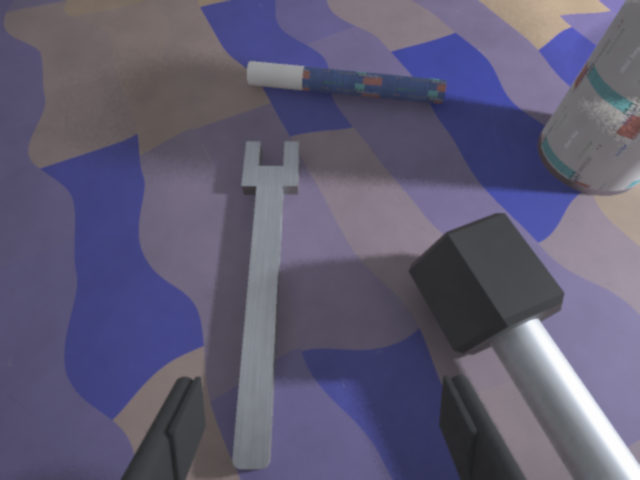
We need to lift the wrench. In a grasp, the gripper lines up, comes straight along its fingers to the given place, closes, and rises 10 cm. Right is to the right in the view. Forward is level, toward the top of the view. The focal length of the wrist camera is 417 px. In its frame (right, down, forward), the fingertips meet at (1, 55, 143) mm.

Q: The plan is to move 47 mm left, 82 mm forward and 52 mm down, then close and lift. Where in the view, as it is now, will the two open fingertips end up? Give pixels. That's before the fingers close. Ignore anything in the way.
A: (162, 256) and (309, 255)

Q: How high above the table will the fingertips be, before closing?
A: 11 mm

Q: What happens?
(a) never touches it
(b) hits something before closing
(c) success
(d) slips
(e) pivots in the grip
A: c
